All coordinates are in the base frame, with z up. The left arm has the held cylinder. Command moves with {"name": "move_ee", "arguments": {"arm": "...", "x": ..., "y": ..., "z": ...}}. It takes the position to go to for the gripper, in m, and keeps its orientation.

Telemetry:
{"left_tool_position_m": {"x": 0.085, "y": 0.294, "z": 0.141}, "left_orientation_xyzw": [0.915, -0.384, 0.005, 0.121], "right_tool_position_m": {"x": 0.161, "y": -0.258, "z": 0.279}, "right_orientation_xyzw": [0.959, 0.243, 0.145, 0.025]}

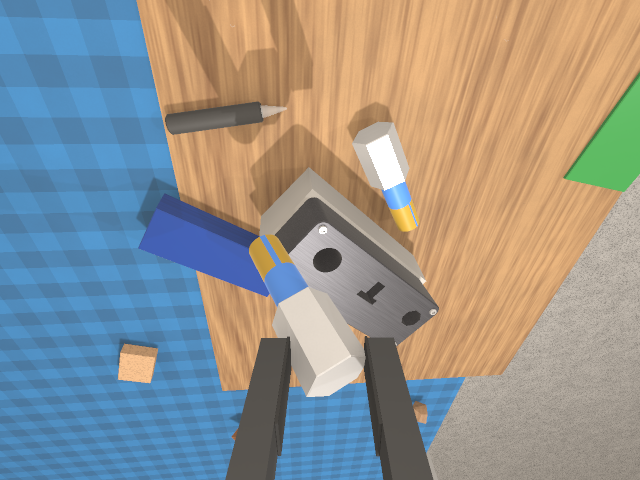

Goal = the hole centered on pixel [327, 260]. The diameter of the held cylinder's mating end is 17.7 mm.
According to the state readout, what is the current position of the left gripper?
{"x": 0.085, "y": 0.294, "z": 0.141}
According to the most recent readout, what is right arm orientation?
[0.959, 0.243, 0.145, 0.025]
